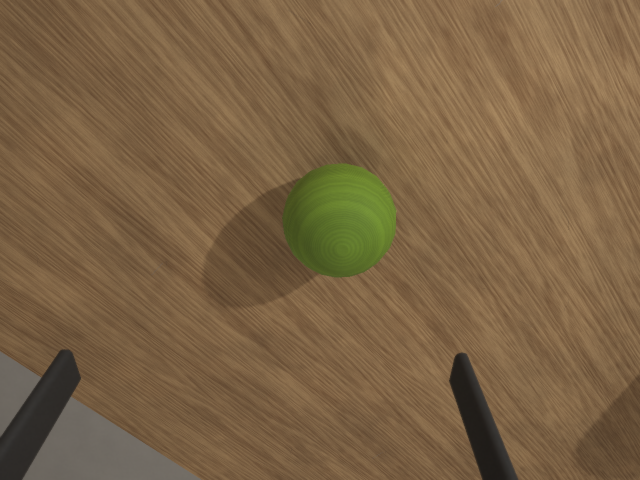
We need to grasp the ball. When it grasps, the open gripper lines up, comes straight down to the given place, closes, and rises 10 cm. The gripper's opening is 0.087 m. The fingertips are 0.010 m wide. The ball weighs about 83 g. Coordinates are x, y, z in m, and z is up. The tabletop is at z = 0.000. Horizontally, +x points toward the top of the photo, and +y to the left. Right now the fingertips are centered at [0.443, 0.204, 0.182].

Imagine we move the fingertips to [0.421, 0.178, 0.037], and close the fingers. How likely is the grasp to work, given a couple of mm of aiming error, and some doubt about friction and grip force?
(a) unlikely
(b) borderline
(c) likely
b
